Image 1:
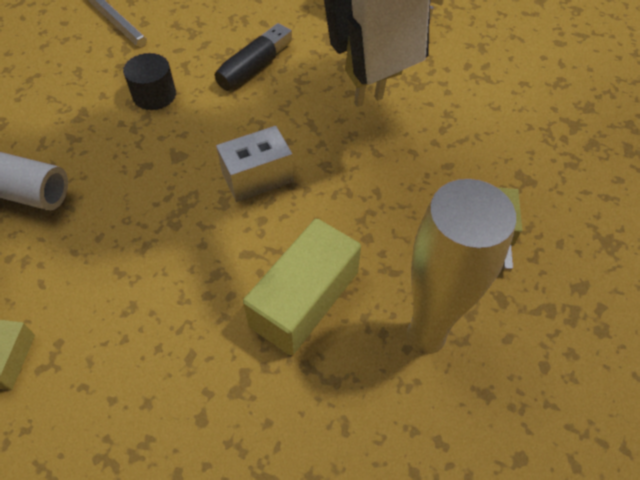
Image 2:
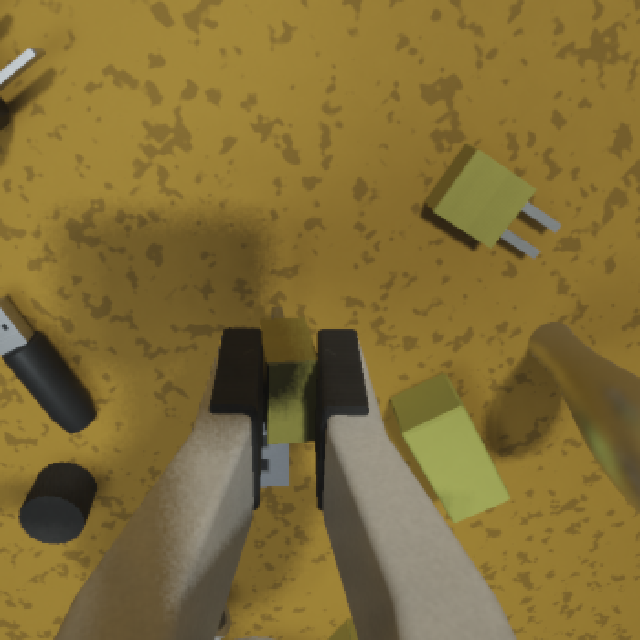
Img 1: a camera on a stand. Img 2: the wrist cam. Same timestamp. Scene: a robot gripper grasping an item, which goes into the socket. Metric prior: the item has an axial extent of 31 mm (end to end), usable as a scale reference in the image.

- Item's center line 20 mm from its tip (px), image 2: [285, 372]
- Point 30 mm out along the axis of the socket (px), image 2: [261, 540]
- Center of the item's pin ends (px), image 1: [368, 100]
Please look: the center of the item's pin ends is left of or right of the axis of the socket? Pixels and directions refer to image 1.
Right
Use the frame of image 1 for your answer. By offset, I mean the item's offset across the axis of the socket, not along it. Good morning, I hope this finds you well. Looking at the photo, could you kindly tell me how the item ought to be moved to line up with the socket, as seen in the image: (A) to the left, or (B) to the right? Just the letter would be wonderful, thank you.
A
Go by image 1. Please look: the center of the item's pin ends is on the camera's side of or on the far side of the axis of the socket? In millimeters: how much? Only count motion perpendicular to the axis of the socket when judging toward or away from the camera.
13.9 mm to the far side
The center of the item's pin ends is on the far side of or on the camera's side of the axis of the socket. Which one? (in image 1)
Far side
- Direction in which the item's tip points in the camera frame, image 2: [-0.11, -0.40, 0.91]
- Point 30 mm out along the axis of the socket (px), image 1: [245, 83]
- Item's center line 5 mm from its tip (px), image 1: [370, 90]
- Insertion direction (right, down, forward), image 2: [-0.05, -0.42, 0.90]
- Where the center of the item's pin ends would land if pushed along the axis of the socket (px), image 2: [275, 310]
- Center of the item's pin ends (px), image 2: [276, 328]
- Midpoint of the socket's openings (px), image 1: [254, 149]
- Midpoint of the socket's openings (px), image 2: [261, 454]
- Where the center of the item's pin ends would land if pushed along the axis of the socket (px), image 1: [366, 120]
